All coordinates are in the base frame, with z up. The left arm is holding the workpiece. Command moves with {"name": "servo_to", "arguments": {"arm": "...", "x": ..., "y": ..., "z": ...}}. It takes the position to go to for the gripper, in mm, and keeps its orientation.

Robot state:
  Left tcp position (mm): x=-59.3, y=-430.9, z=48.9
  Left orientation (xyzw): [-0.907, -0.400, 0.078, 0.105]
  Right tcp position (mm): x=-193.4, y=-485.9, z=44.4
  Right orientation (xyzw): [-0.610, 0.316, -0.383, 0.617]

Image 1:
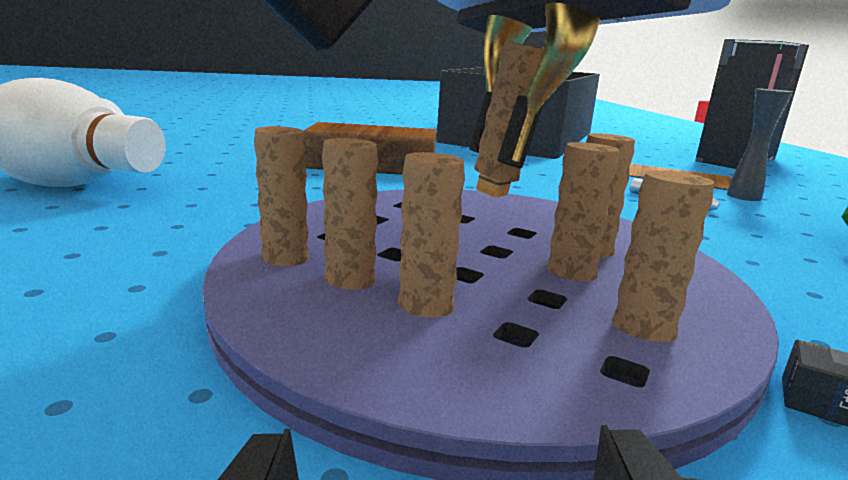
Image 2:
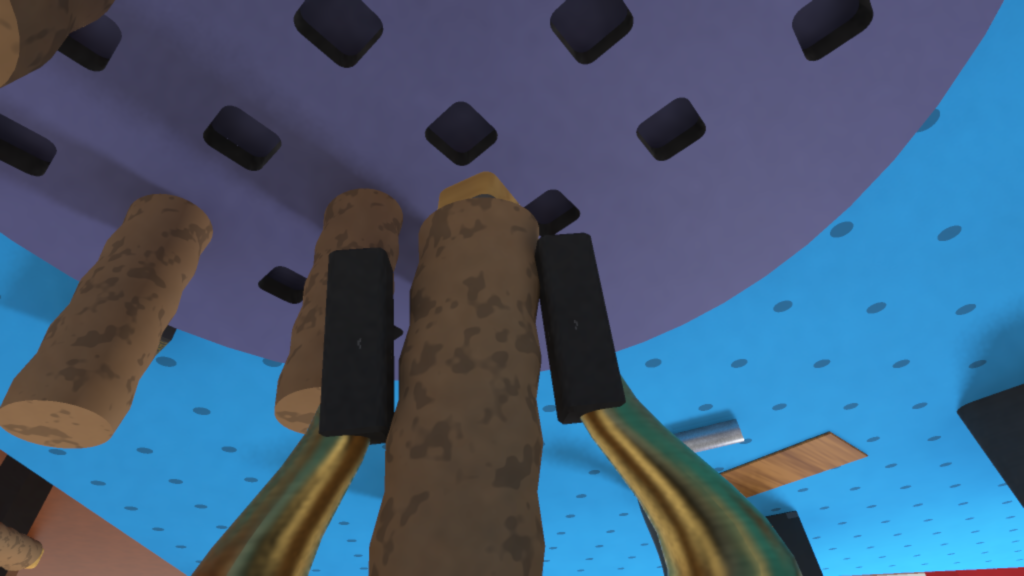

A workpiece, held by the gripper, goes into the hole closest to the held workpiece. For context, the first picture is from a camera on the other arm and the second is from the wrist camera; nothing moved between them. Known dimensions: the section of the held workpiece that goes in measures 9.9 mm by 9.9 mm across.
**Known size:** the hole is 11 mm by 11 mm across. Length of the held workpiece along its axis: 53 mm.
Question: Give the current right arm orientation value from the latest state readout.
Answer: [-0.610, 0.316, -0.383, 0.617]

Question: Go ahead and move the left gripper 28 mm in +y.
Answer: {"name": "servo_to", "arguments": {"arm": "left", "x": -59.3, "y": -402.9, "z": 48.9}}

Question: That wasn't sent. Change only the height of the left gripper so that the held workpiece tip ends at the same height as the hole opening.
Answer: {"name": "servo_to", "arguments": {"arm": "left", "x": -59.3, "y": -430.9, "z": 25.6}}
